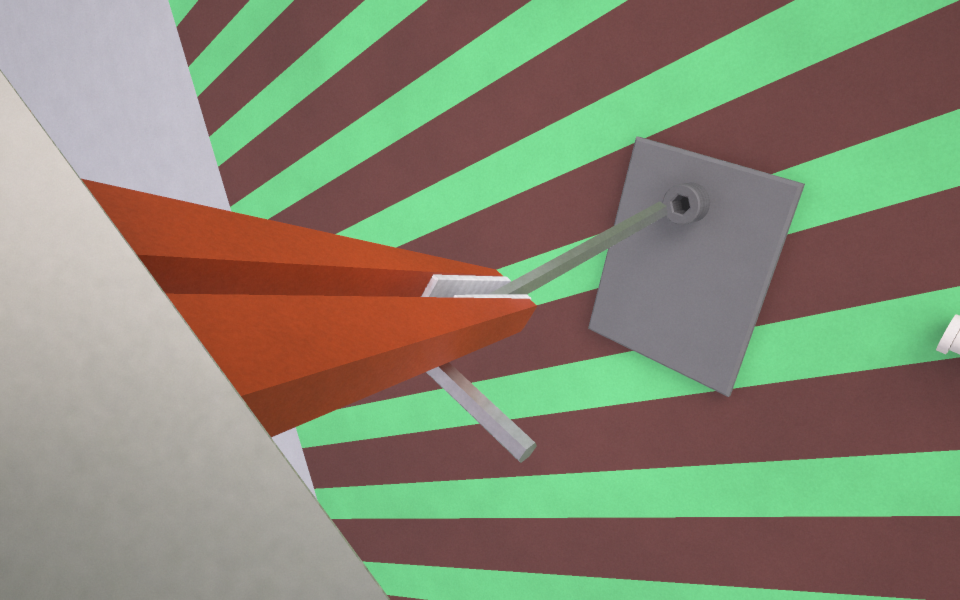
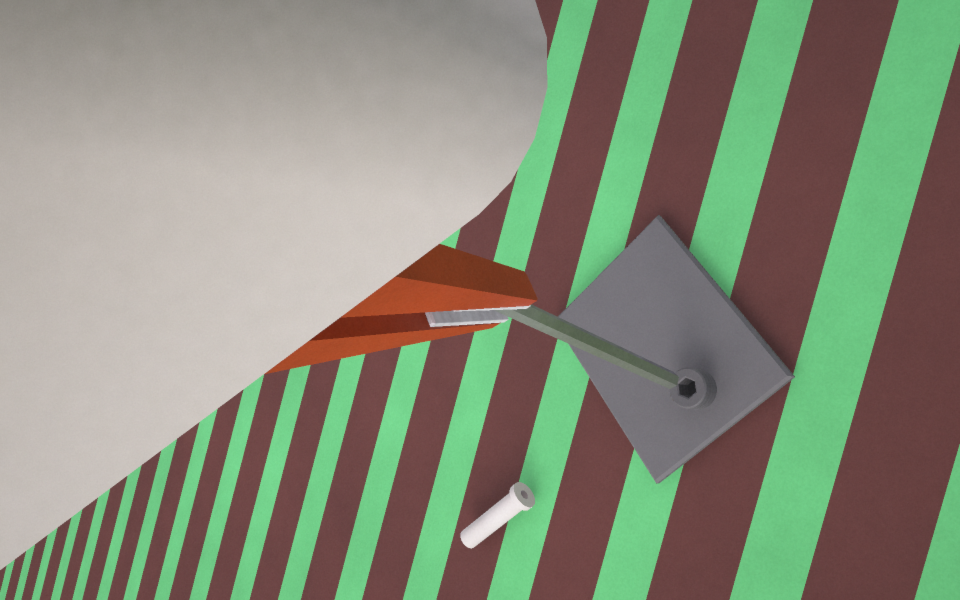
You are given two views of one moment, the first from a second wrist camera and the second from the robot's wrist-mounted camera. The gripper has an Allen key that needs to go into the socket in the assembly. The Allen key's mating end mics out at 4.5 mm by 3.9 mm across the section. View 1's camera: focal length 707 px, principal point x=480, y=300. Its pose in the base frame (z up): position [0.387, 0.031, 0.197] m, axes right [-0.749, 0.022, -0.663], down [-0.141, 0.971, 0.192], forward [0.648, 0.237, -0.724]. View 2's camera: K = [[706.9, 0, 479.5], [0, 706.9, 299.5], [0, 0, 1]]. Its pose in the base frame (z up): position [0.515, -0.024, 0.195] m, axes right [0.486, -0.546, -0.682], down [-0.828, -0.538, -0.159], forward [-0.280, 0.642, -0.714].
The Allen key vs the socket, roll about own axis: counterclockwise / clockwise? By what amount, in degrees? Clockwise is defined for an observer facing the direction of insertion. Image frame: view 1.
15° clockwise
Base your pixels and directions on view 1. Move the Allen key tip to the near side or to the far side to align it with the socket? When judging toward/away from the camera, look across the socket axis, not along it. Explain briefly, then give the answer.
View 1: tip at x=661, y=209, socket at x=680, y=204
View 2: tip at x=672, y=380, socket at x=686, y=387
Let g be the gap along the axis, d the offset away from view 1's camera, and s the offset downward in view 1
s ≈ 0.2 mm
In view 1 it looks 4.8 mm out along the axis: 0.45 g + 0.89 d = 4.8
In view 2 it looks 3.6 mm out along the axis: 0.46 g - 0.25 d + 0.85 s = 3.6
Solving: g = 8.1 mm, d = 1.3 mm
So: Near side
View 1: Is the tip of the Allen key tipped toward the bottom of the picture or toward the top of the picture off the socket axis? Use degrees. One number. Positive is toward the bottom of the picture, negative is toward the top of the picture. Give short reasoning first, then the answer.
Tip at x=661, y=209
50 mm back along its center line: x=530, y=281
If it were straight, that would be at x=542, y=234
The difference has a component of 45.0 px toward the bottom of the picture
At about 4.86 px/mm, that's 45.0 / 4.86 = 9.3 mm
Its back end leans asin(9.3 / 50) = 11° that way, so its tip points toward the top of the picture
So: -11
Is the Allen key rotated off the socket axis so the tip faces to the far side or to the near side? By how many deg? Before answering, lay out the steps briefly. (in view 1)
Tip at x=661, y=209
50 mm back along its center line: x=530, y=281
If it were straight, that would be at x=542, y=234
The difference has a component of 24.7 px to the far side
At about 3.83 px/mm, that's 24.7 / 3.83 = 6.4 mm
Its back end leans asin(6.4 / 50) = 7° that way, so its tip points to the near side
So: 7° to the near side
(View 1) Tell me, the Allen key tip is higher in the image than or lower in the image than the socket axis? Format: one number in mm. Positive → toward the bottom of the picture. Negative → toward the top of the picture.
0.2
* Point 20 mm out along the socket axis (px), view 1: x=642, y=212
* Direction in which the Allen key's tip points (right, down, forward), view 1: [0.70, -0.38, 0.60]
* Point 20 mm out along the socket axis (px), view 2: x=646, y=381
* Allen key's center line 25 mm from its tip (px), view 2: x=608, y=351
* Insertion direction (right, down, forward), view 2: [0.68, 0.16, 0.71]
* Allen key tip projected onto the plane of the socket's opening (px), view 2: x=687, y=383
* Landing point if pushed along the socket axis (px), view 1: x=676, y=206
